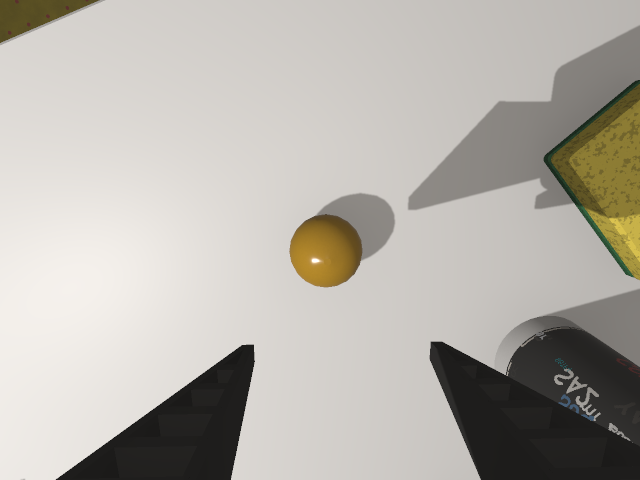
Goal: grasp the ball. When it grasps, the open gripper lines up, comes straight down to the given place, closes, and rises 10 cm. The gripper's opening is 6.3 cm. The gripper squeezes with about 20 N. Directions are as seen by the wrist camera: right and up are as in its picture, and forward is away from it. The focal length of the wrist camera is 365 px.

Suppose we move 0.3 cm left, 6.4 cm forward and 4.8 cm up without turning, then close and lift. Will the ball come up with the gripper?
No

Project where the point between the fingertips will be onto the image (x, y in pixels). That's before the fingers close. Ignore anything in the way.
[329, 224]

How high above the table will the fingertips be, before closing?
2.6 cm
